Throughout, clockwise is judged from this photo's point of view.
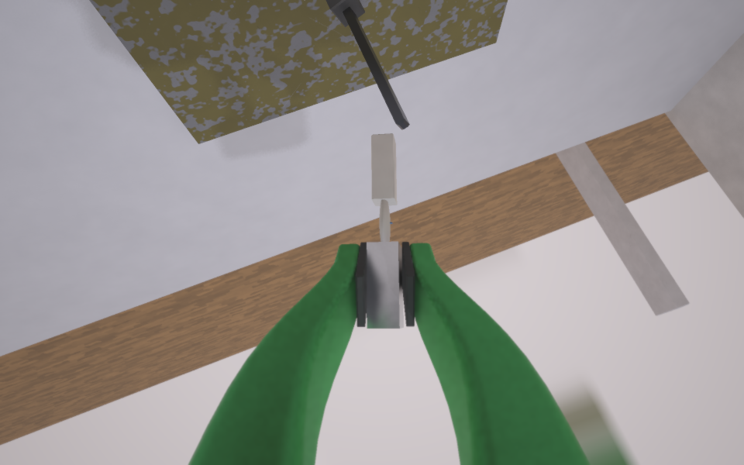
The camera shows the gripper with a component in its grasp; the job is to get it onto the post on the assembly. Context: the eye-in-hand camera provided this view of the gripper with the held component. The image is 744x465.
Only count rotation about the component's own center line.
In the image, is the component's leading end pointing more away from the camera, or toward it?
Away
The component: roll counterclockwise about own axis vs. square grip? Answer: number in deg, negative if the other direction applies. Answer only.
+6.9
